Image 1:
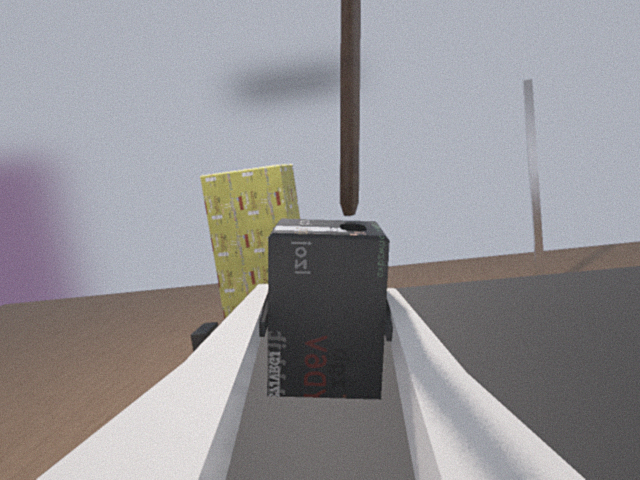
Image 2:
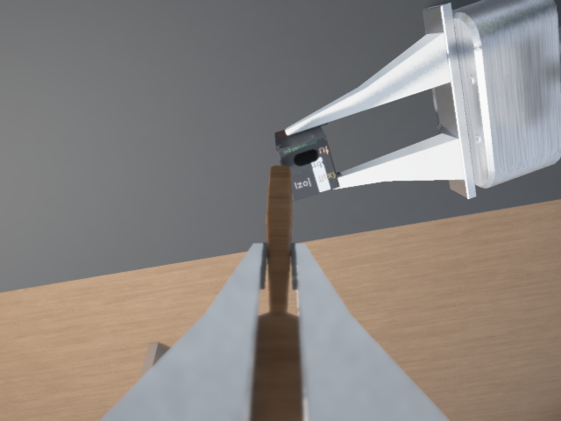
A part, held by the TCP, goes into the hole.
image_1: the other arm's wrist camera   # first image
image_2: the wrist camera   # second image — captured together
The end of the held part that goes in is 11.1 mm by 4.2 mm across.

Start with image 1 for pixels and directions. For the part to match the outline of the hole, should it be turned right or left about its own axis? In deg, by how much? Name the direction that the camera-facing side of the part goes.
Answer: 19 deg right
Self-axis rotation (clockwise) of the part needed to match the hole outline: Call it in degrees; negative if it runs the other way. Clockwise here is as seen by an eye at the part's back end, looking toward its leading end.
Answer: -19
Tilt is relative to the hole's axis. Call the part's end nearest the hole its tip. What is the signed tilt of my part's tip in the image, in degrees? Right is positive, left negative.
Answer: 2°
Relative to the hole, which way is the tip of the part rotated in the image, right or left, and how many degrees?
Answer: Right, 2 degrees
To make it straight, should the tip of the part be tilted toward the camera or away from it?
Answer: The tip should be tilted 3° away from the camera.
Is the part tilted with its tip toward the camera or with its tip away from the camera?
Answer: It's tilted 3° with its tip toward the camera.
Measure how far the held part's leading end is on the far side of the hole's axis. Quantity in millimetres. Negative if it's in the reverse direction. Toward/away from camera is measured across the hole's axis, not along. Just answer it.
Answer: 15.0
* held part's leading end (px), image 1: (349, 215)
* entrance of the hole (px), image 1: (352, 227)
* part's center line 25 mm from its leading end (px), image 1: (350, 133)
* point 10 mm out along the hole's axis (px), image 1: (354, 191)
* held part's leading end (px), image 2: (280, 167)
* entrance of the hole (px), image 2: (306, 157)
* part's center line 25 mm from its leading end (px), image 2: (280, 184)
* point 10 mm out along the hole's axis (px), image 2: (308, 163)
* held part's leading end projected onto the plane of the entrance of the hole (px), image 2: (280, 166)
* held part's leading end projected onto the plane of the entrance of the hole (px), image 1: (349, 219)
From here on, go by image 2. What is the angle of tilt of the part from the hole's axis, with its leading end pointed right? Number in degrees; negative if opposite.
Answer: 3
